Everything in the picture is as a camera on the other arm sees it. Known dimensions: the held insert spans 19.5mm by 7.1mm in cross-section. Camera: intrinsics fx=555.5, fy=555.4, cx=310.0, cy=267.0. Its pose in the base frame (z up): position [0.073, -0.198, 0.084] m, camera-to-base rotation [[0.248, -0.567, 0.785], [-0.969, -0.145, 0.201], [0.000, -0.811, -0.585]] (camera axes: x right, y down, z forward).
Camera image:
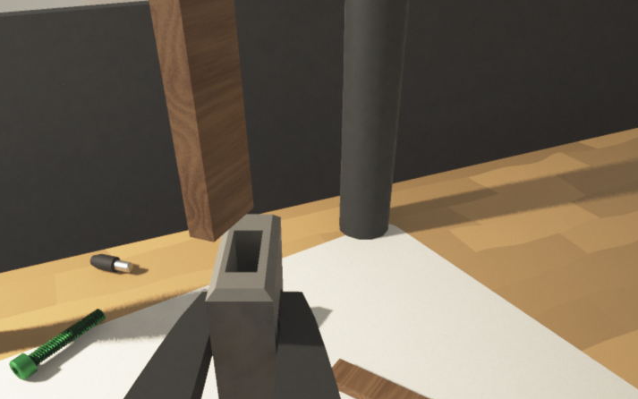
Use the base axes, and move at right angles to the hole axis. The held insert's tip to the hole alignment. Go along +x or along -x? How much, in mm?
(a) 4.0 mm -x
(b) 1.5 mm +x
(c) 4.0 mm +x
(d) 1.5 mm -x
b
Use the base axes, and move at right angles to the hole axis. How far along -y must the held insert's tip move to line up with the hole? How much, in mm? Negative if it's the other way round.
4.8
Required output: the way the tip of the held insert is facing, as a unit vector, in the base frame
[-0.03, -0.04, -1.00]
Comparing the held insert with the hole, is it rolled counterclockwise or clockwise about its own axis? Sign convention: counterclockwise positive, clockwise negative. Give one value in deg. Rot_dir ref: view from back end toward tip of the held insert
-24.3
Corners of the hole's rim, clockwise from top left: [234, 230], [263, 230], [257, 272], [224, 272]
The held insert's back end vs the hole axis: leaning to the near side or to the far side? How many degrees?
1.5° to the far side
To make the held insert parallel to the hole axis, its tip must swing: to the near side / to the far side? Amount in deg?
1.5° to the far side
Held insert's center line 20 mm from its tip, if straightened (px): [215, 148]
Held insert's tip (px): [223, 221]
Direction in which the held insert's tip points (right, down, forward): [0.03, 0.83, 0.55]
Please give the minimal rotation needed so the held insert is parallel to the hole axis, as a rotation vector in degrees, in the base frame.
[2, -1, 0]
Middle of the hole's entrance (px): [245, 250]
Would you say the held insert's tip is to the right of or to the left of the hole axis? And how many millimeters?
5.0 mm left
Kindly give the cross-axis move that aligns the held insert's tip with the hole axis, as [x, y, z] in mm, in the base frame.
[1.5, -4.8, 0.0]
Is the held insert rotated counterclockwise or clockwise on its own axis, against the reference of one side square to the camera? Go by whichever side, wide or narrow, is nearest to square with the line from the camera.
Clockwise
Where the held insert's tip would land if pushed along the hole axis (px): [226, 250]
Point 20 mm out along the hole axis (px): [239, 181]
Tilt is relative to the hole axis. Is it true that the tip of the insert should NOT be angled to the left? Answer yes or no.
no
